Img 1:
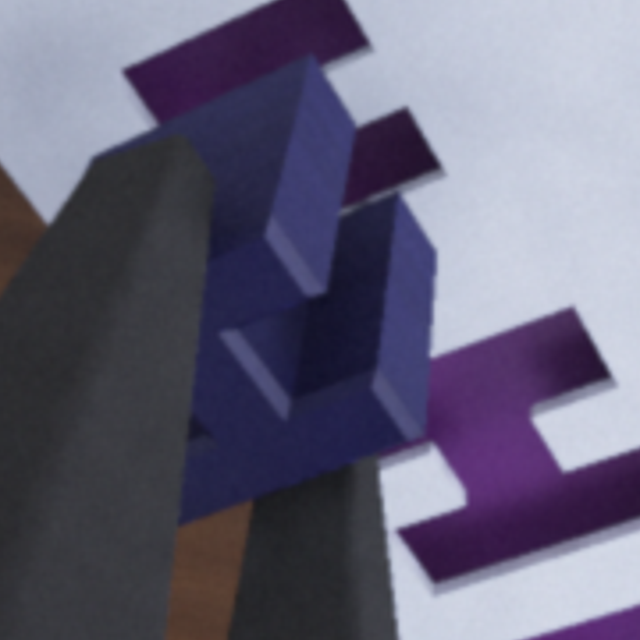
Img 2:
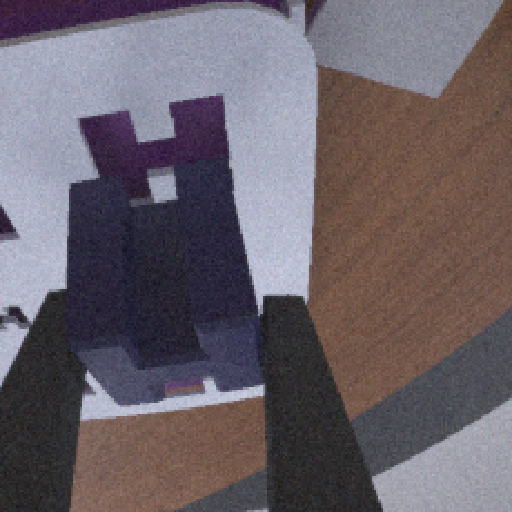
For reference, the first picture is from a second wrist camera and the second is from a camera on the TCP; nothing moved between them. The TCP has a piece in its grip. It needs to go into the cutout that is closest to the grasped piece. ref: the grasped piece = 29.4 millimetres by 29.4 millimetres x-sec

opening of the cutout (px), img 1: [282, 126]
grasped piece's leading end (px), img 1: [269, 200]
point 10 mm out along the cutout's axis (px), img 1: [272, 166]
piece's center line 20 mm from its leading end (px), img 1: [243, 300]
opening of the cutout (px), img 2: [160, 158]
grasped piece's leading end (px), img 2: [160, 213]
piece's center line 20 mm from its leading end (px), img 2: [169, 297]
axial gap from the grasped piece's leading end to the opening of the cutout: 15.8 mm
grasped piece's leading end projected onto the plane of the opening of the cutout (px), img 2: [155, 158]
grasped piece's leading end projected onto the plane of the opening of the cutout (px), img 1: [286, 133]
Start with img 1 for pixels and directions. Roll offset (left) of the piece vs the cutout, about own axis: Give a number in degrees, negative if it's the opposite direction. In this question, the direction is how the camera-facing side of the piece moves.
+1
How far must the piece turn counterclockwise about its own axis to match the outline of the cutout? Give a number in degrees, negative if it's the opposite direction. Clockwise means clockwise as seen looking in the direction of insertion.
-1
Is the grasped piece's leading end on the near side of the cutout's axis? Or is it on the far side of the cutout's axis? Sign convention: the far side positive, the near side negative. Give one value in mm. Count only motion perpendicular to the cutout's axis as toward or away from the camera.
+1.0
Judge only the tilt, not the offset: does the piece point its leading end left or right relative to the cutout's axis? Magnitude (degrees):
0°
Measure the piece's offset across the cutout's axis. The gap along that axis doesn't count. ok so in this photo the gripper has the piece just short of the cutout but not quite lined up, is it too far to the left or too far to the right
too far to the right
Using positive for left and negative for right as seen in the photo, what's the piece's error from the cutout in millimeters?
-0.7 mm
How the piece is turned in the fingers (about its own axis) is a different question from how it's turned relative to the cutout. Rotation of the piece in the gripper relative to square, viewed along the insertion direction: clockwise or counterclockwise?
Counterclockwise
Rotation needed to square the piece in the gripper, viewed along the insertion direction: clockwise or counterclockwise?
Clockwise
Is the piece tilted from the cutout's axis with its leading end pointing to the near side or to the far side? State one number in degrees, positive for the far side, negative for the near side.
0
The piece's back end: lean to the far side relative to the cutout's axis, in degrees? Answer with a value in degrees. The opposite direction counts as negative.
0
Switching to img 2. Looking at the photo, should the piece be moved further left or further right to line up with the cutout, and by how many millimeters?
Further right, 1.2 mm
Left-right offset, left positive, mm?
1.2 mm
